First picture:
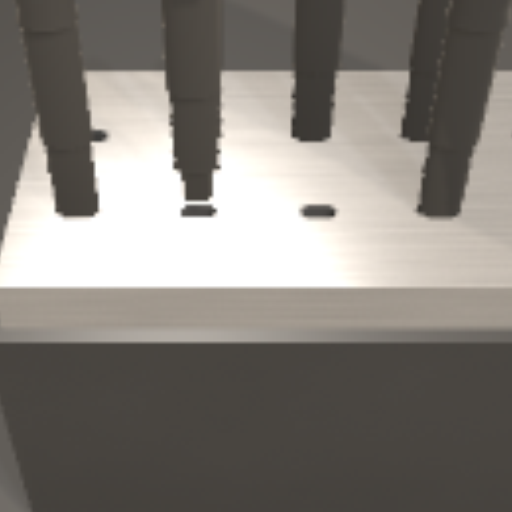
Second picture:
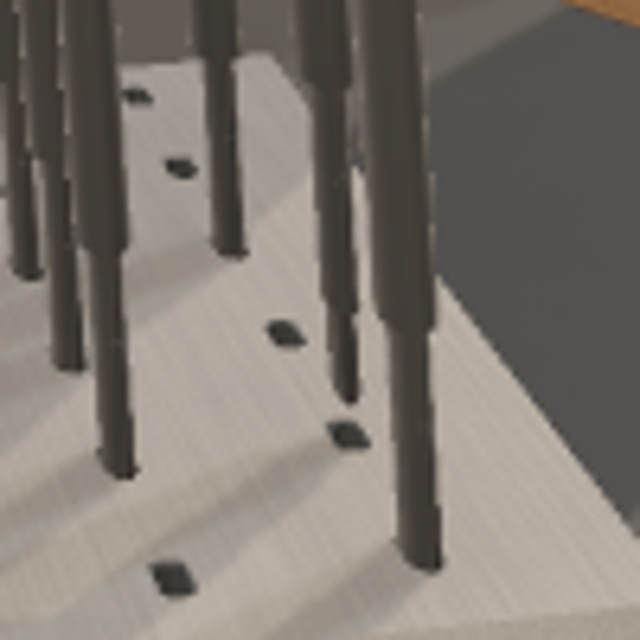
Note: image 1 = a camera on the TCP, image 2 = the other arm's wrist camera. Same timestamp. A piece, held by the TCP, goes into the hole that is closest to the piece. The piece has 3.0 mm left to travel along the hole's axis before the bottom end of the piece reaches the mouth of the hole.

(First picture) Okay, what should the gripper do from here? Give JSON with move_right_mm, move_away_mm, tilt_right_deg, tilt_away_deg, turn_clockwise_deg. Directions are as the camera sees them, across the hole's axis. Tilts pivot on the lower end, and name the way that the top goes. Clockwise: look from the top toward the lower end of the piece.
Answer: {"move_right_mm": 0.0, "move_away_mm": 0.0, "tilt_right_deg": 0, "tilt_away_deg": 0, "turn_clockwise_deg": 0}
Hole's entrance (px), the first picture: (198, 211)
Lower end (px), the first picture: (197, 199)
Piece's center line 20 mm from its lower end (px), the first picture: (194, 108)
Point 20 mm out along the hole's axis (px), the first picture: (195, 122)
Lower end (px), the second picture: (345, 395)
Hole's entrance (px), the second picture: (348, 435)
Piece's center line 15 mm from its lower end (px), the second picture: (332, 191)
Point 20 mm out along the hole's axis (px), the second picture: (331, 164)
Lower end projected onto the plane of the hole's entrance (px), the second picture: (348, 435)
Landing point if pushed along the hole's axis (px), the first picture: (198, 211)
